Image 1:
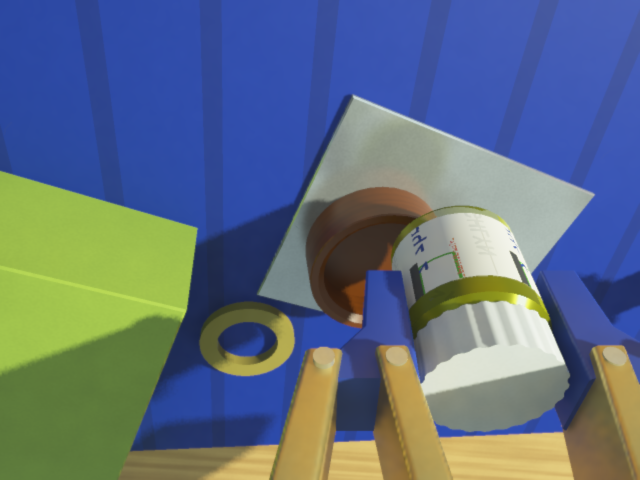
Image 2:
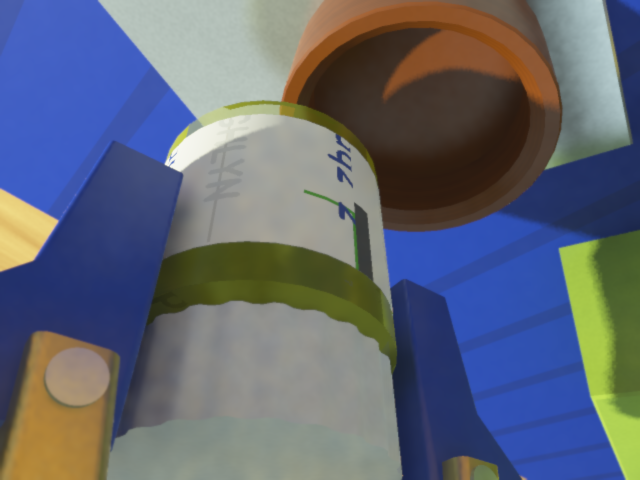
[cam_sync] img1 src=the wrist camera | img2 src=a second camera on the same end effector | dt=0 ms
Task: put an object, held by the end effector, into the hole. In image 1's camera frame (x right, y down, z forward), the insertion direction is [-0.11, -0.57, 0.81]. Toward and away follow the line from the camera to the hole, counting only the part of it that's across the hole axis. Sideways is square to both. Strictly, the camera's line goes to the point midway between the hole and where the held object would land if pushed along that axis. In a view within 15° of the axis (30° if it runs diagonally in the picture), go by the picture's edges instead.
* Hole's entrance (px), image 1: [383, 276]
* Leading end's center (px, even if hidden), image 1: [450, 249]
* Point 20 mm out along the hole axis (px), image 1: [397, 319]
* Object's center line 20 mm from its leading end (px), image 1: [464, 299]
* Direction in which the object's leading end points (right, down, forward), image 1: [0.00, -0.64, 0.77]
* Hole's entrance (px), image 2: [413, 140]
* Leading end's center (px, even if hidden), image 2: [272, 182]
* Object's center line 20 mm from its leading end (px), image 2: [265, 275]
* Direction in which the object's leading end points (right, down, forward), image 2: [-0.01, -0.74, 0.67]
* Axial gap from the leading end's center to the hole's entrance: 10.0 mm
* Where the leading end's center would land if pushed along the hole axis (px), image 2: [283, 146]
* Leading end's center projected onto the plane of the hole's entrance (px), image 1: [440, 230]

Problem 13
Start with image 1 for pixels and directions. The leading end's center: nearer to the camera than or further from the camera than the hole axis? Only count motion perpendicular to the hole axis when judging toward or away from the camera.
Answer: Nearer

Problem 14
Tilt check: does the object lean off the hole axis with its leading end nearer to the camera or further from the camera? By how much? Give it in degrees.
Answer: Nearer, 1.9°

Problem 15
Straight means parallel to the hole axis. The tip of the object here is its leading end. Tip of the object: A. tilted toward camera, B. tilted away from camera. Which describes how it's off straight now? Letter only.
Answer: A

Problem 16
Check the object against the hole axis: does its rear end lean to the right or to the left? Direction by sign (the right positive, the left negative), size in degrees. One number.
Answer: -7.8

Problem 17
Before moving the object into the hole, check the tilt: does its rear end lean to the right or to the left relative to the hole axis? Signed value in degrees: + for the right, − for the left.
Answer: -7.8

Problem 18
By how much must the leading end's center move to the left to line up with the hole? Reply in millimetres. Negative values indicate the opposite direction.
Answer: 21.9

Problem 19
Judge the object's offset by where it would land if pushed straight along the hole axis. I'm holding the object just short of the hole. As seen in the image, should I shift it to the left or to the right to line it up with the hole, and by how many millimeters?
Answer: To the left, 21.9 mm
